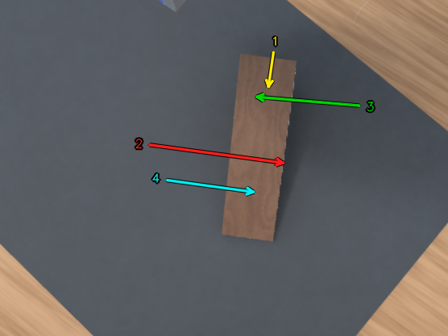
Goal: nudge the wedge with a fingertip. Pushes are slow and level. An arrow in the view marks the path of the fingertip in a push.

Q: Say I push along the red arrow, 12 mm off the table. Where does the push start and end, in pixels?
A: From (150, 144) to (283, 162)

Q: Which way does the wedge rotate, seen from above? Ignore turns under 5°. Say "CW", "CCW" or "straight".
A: CCW
